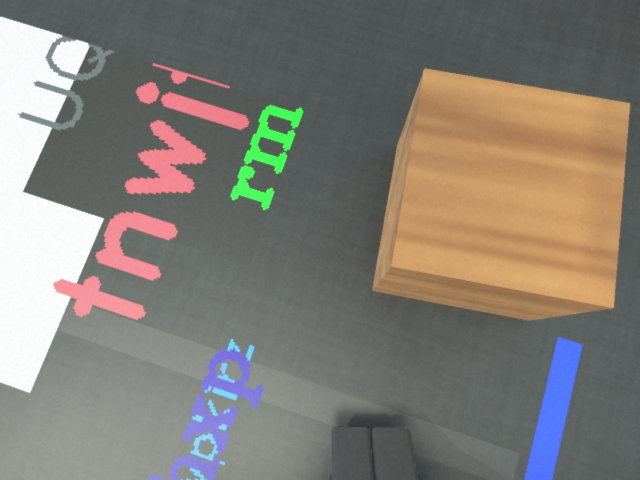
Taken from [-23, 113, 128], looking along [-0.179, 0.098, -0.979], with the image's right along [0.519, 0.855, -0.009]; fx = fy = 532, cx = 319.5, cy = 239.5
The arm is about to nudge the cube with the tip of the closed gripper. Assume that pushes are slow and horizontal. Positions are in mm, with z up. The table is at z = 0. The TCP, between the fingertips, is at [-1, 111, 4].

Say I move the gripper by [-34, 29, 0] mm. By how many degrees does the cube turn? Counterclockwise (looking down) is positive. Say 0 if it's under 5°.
-19

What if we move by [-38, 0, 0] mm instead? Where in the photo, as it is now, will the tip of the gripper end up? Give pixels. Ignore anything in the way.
[282, 296]
